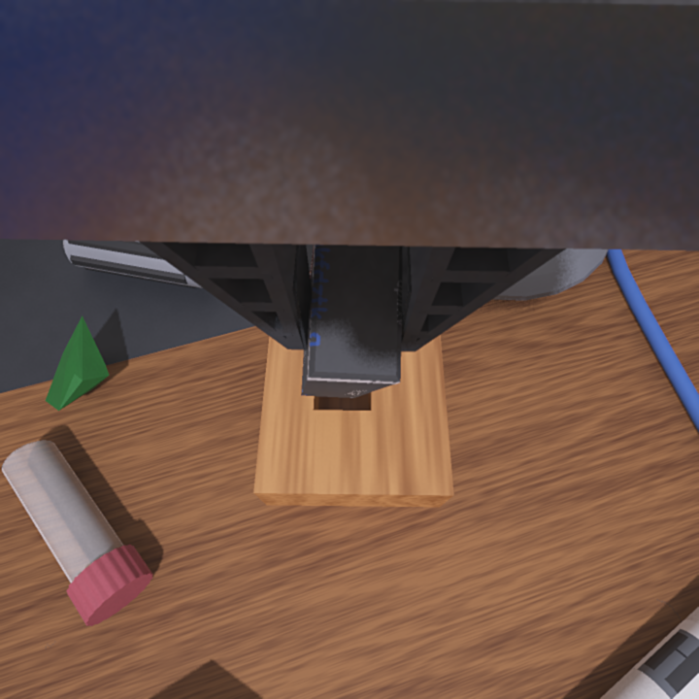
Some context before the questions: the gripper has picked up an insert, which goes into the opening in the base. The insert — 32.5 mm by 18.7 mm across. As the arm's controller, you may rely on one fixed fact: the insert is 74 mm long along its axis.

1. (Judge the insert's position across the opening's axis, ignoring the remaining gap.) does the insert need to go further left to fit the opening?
no
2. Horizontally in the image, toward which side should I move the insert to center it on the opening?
The right.
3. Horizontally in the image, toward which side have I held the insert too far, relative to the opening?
The left.
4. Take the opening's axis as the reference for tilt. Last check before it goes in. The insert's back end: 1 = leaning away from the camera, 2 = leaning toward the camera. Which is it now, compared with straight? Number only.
2
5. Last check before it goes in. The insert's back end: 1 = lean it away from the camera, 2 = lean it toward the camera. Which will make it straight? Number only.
1
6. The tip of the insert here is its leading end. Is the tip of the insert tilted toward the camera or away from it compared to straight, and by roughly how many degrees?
Away from the camera, 18°
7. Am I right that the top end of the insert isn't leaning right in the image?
No
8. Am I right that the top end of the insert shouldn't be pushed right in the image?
Yes
